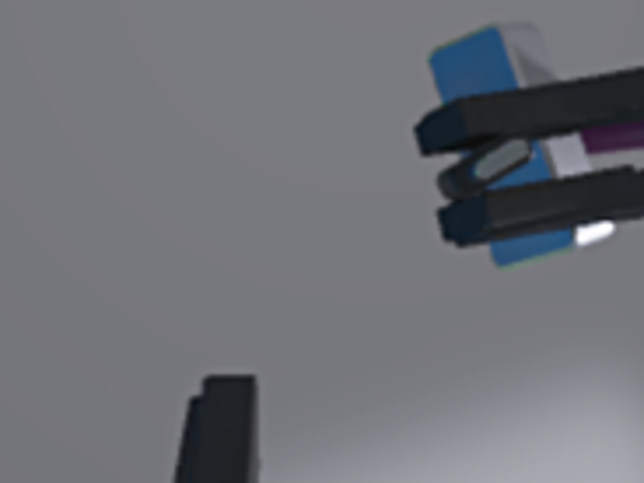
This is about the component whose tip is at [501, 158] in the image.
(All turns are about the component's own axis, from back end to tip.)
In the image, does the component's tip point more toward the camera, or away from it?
toward

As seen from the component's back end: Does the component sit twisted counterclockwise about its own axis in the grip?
no

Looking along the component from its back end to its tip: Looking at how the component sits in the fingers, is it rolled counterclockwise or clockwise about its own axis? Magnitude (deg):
clockwise, 15.7 degrees
